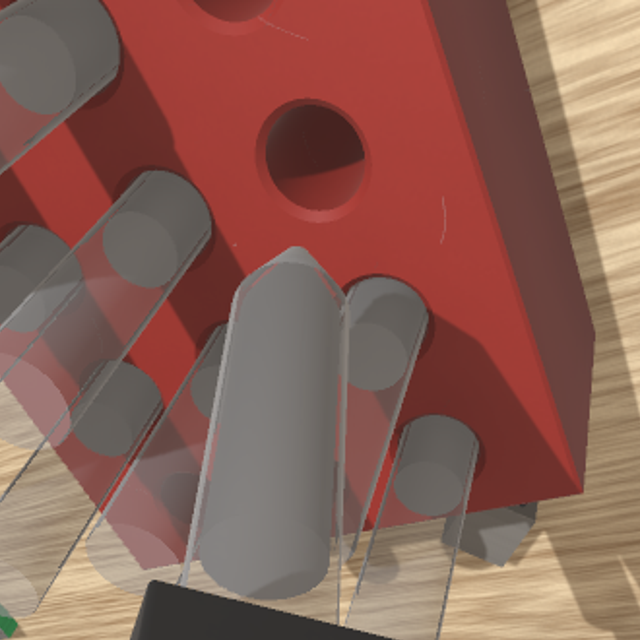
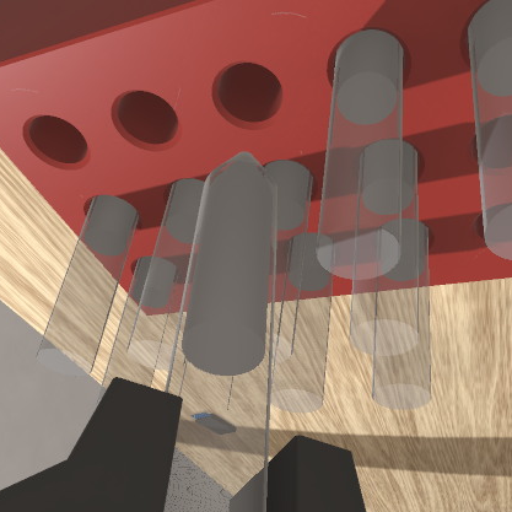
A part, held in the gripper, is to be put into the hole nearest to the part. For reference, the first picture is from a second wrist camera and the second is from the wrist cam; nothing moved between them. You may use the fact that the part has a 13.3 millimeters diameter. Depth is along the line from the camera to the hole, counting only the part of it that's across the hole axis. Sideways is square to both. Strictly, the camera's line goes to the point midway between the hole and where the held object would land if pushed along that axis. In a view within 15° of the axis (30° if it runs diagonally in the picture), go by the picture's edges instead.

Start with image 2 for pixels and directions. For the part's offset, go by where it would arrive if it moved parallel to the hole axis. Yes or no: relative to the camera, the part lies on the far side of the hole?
No
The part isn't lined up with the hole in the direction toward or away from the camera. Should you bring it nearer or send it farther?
Farther
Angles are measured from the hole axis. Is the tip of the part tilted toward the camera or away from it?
away
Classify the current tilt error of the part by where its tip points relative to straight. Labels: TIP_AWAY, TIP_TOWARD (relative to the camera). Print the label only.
TIP_AWAY
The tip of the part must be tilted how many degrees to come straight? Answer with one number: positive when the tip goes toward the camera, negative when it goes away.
+12°
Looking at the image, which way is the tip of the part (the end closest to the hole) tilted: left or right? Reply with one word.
left
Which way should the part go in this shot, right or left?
It should go left.
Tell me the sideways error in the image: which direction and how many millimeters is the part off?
Right, 1.5 mm
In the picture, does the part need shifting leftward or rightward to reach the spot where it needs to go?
It needs shifting leftward.
